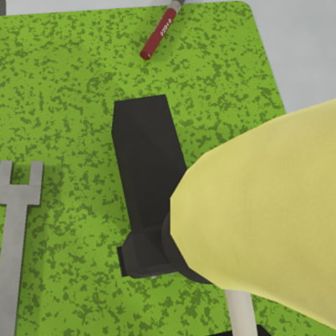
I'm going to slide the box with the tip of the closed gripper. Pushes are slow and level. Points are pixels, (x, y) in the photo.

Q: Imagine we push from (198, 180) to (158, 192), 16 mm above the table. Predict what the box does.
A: It slides, and turns clockwise by about 15° (seen from above).
